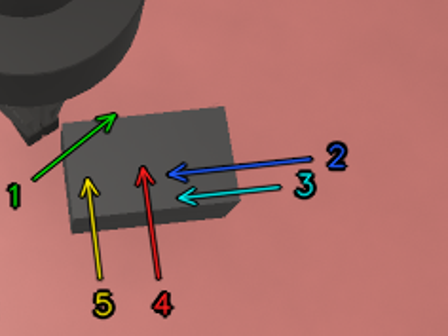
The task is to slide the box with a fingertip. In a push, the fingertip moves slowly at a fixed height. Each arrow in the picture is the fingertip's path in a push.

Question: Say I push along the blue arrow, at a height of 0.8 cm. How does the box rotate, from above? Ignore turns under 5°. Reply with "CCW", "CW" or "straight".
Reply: straight
